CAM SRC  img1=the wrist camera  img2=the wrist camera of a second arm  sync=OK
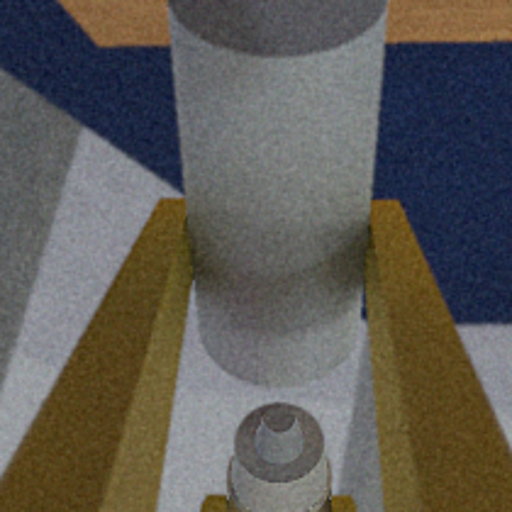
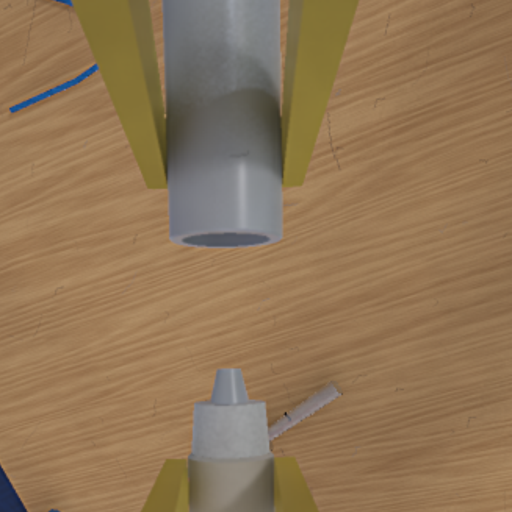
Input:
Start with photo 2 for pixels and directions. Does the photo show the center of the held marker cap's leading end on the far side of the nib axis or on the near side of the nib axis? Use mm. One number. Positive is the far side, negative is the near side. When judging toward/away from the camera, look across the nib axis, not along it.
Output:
0
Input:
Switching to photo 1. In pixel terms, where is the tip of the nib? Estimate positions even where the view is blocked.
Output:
[279, 418]
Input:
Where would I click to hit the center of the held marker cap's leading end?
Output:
[278, 320]
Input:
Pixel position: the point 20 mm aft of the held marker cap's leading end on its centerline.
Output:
[278, 195]
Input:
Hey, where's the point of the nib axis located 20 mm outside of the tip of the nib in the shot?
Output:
[278, 321]
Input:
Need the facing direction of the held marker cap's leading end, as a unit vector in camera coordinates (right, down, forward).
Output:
[-0.01, 0.71, 0.71]
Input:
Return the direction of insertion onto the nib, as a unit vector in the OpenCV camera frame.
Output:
[-0.01, 0.71, 0.71]
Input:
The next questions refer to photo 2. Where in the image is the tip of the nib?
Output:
[228, 368]
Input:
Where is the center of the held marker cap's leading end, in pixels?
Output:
[226, 240]
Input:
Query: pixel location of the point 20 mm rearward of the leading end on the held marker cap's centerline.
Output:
[223, 106]
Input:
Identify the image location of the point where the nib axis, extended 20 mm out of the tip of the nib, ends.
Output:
[226, 241]
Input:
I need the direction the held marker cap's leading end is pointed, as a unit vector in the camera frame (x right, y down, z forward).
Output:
[0.02, 0.99, 0.12]
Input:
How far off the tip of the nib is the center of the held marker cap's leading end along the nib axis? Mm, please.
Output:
20 mm
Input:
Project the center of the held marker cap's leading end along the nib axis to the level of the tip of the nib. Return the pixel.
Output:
[228, 368]
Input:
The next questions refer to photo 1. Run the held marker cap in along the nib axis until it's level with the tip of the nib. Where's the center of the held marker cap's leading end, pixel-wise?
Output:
[279, 418]
